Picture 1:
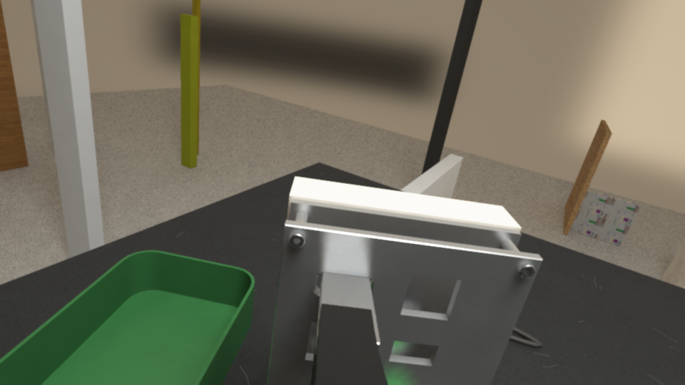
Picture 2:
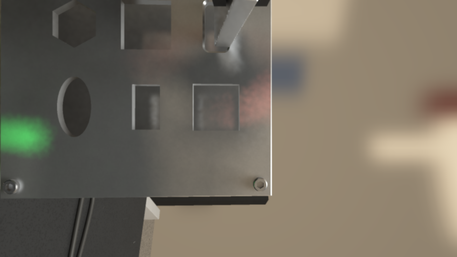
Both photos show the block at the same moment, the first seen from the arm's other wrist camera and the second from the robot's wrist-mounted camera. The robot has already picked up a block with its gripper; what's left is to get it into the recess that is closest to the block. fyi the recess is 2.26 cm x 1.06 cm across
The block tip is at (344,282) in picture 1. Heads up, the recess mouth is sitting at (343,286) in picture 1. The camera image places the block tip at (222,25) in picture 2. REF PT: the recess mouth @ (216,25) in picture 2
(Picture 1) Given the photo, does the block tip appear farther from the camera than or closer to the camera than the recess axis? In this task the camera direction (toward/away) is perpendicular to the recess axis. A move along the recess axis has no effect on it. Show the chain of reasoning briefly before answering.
Picture 1: leading end at (344,282), recess at (343,286)
Picture 2: leading end at (222,25), recess at (216,25)
Let g be the gap along the axis, d the offset away from picture 1's camera, and s the offset to the right in picture 1
s ≈ 0.5 mm
In picture 1 it looks -1.7 mm out along the axis: 0.6 g + 0.8 d = -1.7
In picture 2 it looks 2.7 mm across the axis (right is positive): -0.99 d + 0.16 s = 2.7
Solving: g = 0.7 mm, d = -2.6 mm
Answer: Closer
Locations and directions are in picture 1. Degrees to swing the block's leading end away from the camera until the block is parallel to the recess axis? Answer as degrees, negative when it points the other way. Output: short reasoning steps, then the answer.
If it were straight, the block would be seen about 36° from end-on
It's seen about 28° from end-on
Its rear end leans 36 - 28 = 8° closer to the camera, so its leading end points farther from the camera
Answer: -8
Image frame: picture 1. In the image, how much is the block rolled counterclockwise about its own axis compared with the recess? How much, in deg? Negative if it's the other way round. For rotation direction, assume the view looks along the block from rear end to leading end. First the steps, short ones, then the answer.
Across its leading end, its midline runs from (321,279) to (368,285)
Matched to the recess, that would run from (321,279) to (368,285)
So it's rolled about 0°
Answer: 0
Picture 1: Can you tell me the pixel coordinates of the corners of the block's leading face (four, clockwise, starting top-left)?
(322,271), (369,277), (366,293), (320,287)
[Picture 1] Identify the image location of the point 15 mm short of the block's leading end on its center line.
(345,302)
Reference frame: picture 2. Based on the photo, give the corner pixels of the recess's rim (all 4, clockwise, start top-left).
(204,0), (227,1), (227,51), (204,50)
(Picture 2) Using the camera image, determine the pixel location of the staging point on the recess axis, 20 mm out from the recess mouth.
(216,5)
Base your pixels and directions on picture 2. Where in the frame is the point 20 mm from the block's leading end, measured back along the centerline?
(230,4)
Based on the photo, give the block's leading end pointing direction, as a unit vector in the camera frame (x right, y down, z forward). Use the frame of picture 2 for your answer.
[-0.19, 0.01, 0.98]
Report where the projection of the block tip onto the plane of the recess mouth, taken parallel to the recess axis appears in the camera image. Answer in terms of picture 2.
(222,26)
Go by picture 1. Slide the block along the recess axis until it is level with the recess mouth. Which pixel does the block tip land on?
(344,281)
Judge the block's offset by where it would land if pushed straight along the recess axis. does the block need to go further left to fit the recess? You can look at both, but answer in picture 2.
yes
